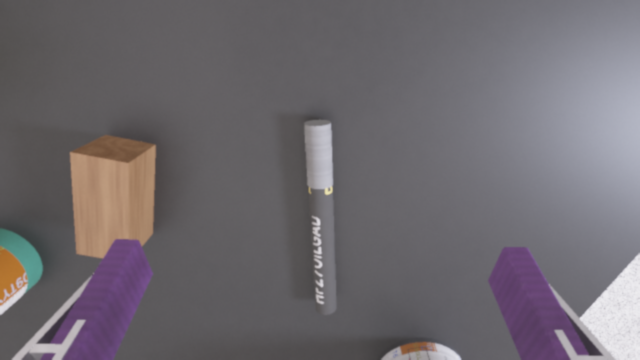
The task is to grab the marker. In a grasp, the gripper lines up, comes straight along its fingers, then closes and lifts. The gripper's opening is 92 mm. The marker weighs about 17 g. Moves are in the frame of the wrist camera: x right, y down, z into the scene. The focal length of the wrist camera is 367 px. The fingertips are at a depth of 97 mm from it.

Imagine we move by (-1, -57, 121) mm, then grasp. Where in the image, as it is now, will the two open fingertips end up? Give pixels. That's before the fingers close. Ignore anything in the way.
(240, 119) and (394, 122)

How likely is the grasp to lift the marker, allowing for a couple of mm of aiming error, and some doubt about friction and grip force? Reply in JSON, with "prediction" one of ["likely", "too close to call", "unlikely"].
{"prediction": "likely"}

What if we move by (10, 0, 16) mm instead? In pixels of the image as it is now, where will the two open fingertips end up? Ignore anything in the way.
(204, 245) and (501, 251)

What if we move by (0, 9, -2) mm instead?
(143, 294) and (498, 302)

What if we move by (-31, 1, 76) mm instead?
(156, 225) and (351, 229)

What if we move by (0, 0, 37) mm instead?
(194, 236) and (446, 241)

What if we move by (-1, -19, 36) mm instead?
(191, 183) and (444, 188)
